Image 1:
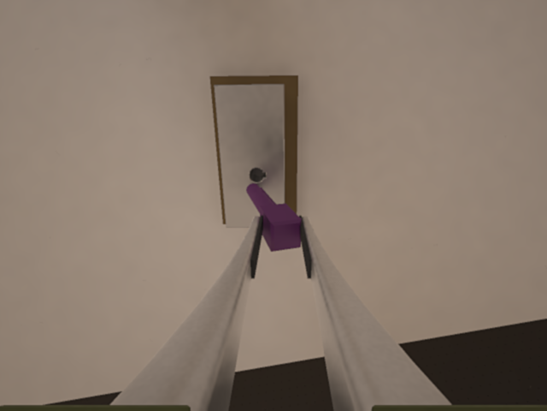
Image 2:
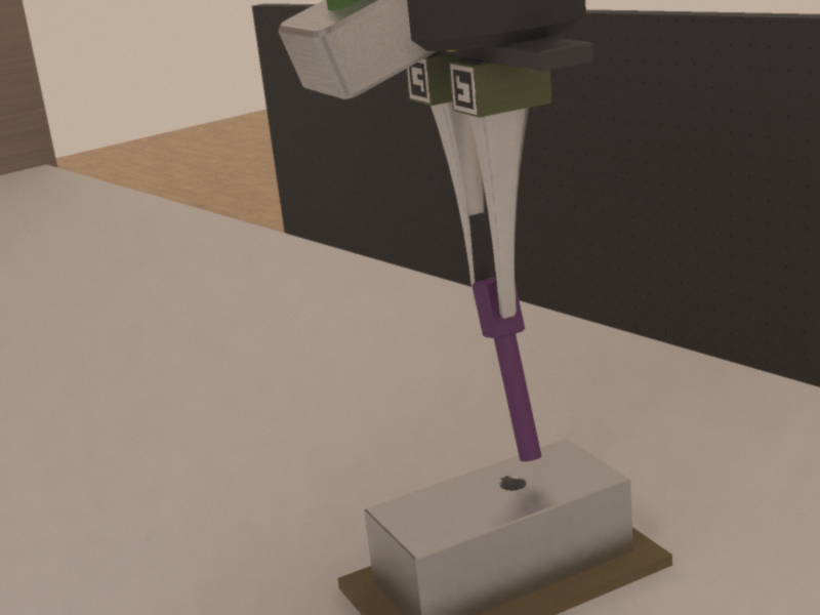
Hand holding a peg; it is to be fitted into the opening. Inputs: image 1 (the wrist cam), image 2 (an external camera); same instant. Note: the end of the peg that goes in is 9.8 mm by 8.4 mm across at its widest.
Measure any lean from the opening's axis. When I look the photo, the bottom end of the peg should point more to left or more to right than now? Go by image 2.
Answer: left
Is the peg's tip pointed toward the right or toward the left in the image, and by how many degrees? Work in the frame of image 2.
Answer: Toward the right, 8°
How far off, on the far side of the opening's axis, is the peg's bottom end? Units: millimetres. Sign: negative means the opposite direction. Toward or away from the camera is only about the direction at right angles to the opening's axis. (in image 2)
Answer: 2.4
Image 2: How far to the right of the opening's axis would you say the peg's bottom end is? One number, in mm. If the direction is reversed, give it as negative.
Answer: 7.3
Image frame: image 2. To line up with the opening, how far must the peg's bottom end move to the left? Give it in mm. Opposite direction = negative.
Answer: 7.3
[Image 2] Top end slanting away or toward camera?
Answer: away
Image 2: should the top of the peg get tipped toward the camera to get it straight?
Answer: yes
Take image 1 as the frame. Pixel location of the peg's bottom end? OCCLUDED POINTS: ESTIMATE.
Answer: (253, 189)
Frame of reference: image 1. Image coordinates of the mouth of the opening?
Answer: (256, 175)
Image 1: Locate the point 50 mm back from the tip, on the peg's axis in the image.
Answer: (273, 218)
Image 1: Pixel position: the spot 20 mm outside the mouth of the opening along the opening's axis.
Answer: (253, 181)
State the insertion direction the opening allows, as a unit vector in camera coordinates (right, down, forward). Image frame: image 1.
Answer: [0.00, -0.30, 0.95]
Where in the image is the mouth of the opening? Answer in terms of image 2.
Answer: (513, 483)
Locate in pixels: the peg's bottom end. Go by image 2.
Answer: (530, 458)
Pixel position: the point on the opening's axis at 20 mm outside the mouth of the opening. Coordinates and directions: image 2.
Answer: (509, 436)
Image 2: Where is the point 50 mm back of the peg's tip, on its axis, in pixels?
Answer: (502, 328)
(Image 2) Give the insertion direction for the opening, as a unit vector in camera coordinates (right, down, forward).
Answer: [0.10, 0.93, 0.35]
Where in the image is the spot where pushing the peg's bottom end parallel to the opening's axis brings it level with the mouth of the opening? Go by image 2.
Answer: (532, 479)
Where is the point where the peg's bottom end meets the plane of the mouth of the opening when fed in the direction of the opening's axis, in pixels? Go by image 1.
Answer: (254, 186)
